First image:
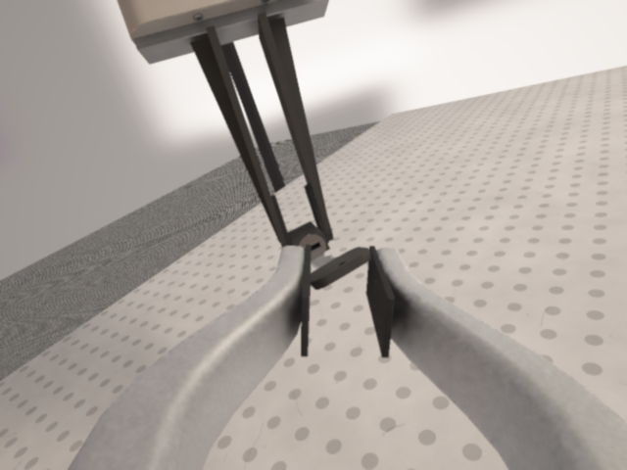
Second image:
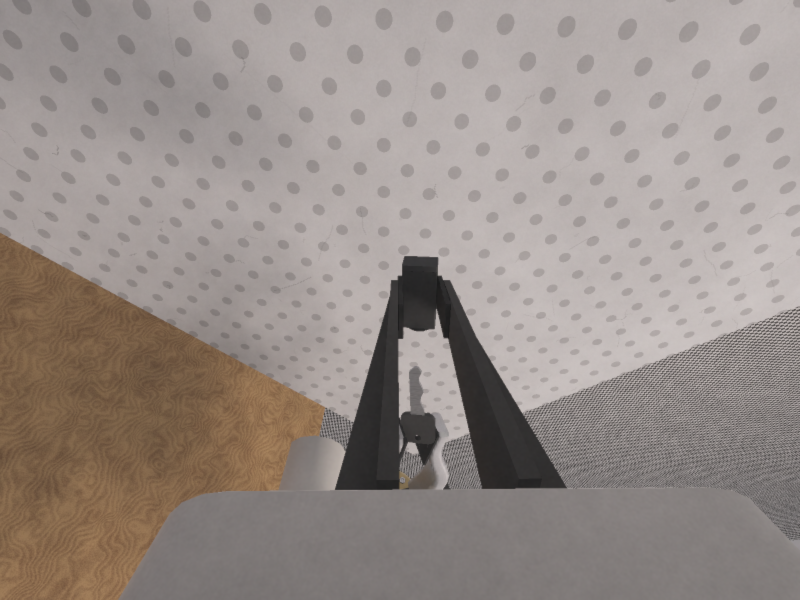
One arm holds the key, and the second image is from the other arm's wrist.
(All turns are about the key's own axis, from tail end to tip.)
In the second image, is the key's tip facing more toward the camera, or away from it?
toward

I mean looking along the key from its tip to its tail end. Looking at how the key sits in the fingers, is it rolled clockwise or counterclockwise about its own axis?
clockwise

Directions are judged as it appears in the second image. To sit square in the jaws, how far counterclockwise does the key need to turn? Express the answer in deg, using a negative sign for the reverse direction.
31
